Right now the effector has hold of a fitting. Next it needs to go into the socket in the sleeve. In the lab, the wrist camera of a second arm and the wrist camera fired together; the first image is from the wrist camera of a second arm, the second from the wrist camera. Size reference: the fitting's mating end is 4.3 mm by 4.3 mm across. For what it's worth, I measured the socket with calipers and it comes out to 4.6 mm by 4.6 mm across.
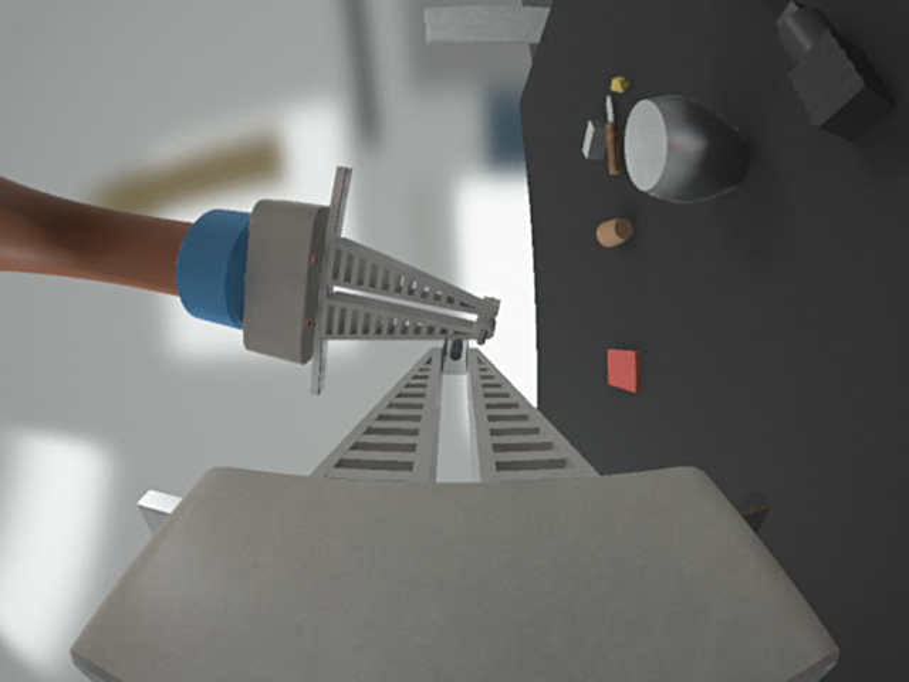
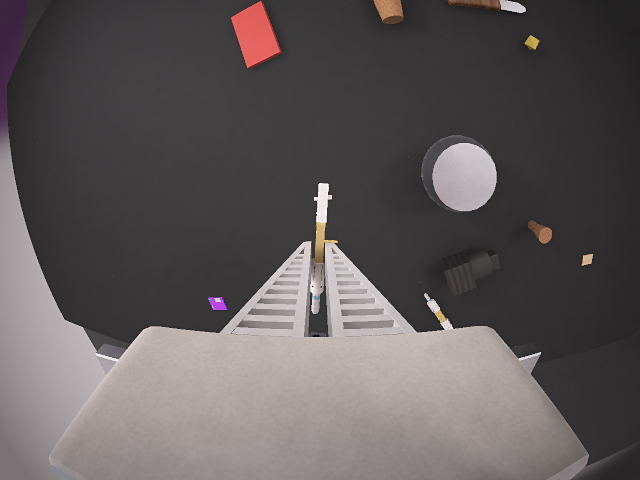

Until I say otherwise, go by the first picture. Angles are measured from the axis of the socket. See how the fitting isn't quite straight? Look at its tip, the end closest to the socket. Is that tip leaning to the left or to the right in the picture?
Left
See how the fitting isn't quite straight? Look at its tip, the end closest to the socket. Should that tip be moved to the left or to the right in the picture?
Right
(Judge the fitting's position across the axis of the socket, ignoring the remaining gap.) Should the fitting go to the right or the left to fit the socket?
It should go to the left.
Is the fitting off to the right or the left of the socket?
It's off to the right.
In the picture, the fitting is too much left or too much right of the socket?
Too much right
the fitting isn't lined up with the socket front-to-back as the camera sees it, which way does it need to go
forward, toward the camera
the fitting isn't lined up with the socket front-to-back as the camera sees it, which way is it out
back, away from the camera
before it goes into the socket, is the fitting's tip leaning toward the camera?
no
